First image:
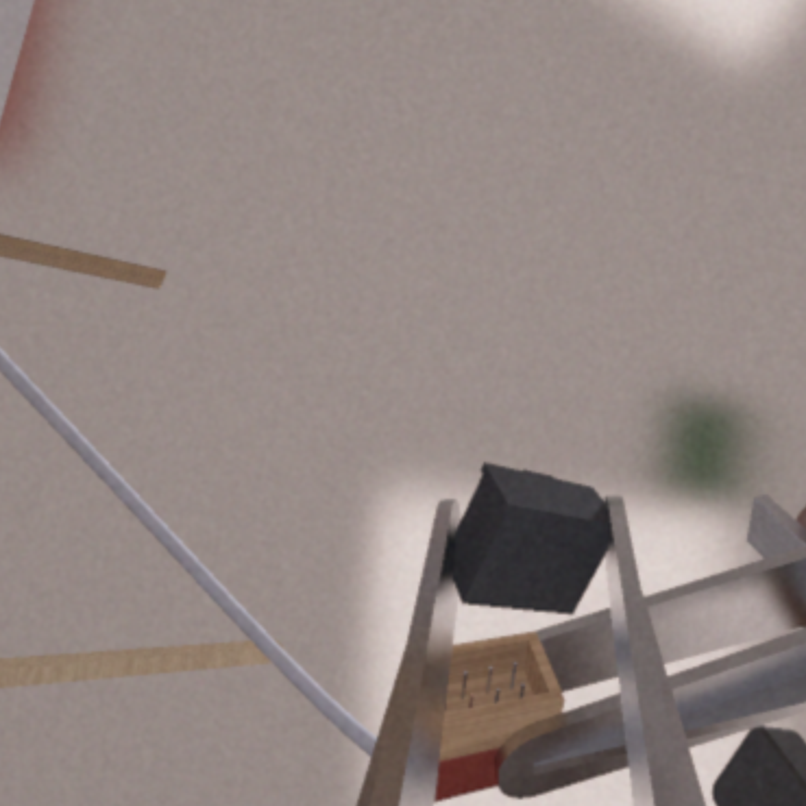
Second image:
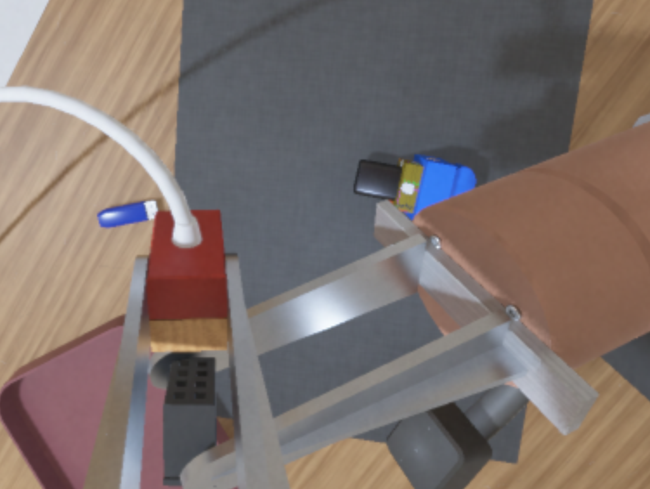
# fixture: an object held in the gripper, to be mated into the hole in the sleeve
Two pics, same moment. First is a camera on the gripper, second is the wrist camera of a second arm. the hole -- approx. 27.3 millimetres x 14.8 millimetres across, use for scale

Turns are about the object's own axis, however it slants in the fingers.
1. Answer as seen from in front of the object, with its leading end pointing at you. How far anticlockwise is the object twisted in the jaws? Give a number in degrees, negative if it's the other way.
-25

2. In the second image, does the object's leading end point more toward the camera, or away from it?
Toward

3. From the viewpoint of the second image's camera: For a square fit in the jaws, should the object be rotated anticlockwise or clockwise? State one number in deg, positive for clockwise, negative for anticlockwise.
-25

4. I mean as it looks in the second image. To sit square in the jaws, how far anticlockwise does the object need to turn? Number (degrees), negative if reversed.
25

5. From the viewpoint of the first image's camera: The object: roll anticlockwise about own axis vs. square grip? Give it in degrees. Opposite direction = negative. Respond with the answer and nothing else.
25

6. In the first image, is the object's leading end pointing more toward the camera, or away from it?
Away
